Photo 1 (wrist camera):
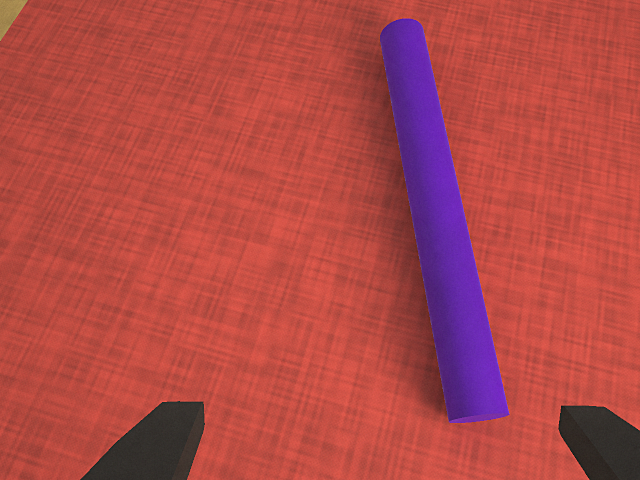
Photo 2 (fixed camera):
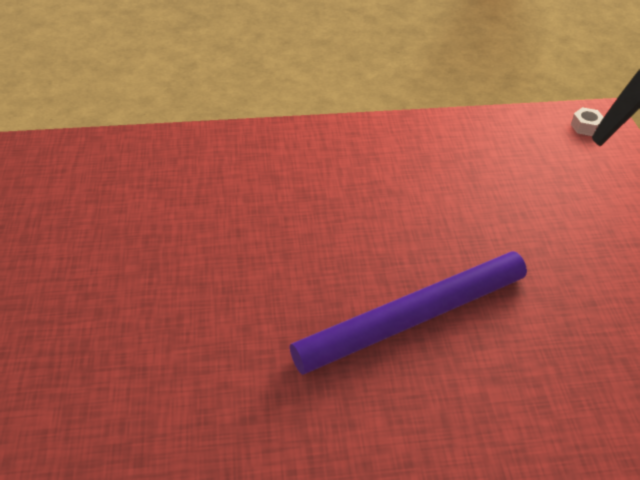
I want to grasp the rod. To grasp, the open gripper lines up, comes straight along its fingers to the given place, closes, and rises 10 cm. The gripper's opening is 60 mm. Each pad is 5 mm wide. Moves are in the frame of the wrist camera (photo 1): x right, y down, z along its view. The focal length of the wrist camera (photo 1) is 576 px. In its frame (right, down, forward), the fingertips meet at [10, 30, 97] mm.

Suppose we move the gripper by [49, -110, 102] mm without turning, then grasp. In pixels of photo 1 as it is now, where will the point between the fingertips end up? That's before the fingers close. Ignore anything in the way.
[490, 8]

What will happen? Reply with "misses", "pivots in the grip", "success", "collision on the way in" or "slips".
misses
